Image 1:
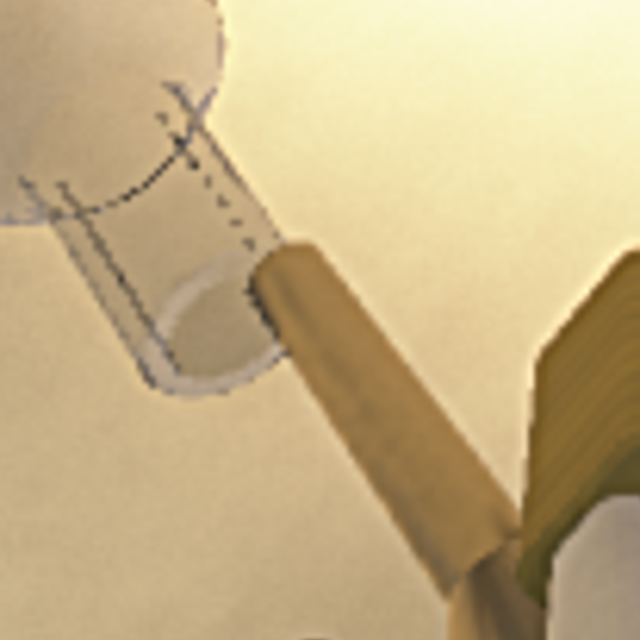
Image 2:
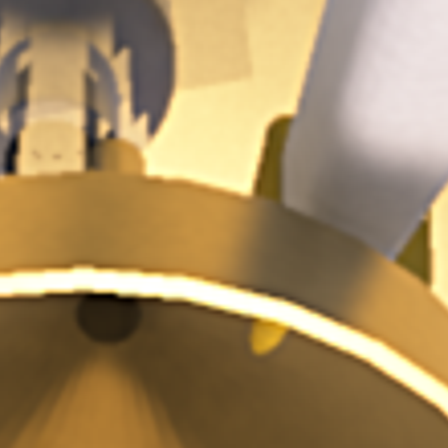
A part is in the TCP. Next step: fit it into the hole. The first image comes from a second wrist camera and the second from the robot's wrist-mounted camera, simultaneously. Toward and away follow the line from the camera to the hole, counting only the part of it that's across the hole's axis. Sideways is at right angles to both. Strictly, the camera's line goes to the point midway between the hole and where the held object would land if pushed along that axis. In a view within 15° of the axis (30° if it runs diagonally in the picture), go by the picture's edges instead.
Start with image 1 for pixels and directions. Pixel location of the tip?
(284, 272)
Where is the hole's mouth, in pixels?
(228, 327)
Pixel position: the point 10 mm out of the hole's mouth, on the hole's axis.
(302, 440)
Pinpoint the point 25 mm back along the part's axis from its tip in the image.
(507, 590)
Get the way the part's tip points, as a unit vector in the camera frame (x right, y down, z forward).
[-0.47, -0.60, 0.65]
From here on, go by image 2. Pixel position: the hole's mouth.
(51, 166)
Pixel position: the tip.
(115, 166)
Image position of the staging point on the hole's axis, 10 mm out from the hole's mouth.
(49, 212)
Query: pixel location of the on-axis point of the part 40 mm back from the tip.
(102, 438)
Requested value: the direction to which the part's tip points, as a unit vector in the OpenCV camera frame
[0.03, -0.63, 0.77]
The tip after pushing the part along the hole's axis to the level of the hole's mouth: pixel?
(115, 161)
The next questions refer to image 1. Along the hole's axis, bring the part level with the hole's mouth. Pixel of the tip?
(275, 259)
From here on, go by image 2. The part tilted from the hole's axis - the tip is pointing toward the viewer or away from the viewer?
Toward
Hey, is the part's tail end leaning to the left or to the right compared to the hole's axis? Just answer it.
Left
